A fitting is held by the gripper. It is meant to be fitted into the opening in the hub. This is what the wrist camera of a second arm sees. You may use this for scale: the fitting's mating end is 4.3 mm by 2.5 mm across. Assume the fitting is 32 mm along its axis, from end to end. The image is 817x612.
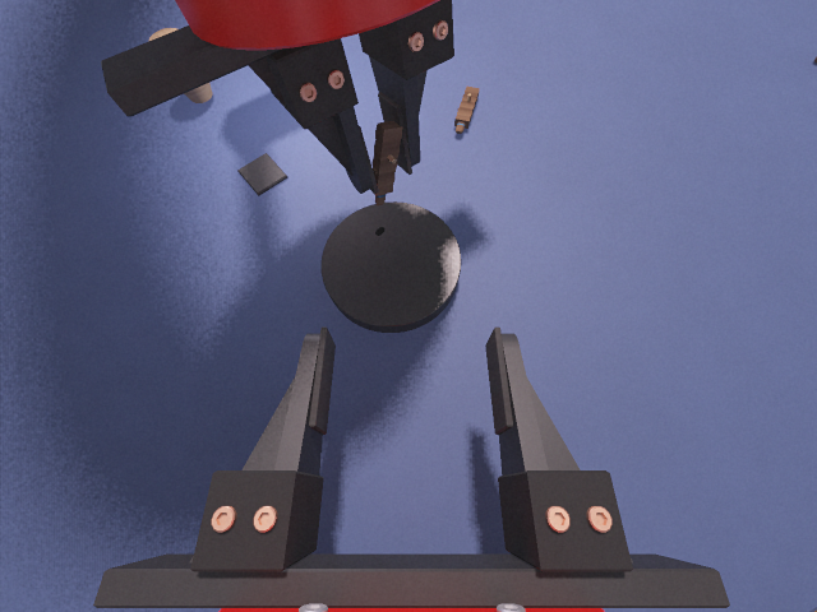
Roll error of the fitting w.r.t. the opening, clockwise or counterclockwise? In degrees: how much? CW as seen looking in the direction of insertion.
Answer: Can't tell exactly from this view: somewhere between 35 degrees clockwise and 1 degree counterclockwise. A closer look or another angle would help.
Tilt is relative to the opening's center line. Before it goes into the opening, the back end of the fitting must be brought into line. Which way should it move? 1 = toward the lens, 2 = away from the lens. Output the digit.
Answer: 1
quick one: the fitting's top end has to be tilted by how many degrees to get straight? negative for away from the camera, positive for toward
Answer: +15°
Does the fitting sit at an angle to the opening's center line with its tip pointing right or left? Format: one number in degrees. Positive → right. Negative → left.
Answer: -14
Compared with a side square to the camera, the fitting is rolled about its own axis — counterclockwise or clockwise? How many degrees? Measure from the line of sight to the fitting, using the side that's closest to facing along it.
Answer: Unclear from this view: probably between 3 degrees counterclockwise and 40 degrees counterclockwise. I'd look again from closer, or from another side.
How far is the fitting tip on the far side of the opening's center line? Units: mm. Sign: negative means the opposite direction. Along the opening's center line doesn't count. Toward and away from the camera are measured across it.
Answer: 0.7
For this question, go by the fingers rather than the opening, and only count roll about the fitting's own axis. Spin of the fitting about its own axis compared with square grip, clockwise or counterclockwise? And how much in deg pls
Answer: Unclear from this view: somewhere between 7 degrees clockwise and 29 degrees counterclockwise. A closer look or another angle would help.
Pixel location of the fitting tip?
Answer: (379, 204)
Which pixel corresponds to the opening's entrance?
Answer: (380, 231)
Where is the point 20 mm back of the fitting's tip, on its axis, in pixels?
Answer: (385, 157)
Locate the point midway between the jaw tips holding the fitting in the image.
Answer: (385, 175)
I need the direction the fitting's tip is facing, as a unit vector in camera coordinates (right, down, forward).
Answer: [-0.17, 0.61, 0.78]
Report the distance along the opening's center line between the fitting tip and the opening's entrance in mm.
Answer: 18.1 mm
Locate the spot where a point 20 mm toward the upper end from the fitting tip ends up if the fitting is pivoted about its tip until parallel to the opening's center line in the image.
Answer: (373, 168)
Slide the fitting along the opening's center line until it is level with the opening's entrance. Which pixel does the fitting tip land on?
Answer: (383, 229)
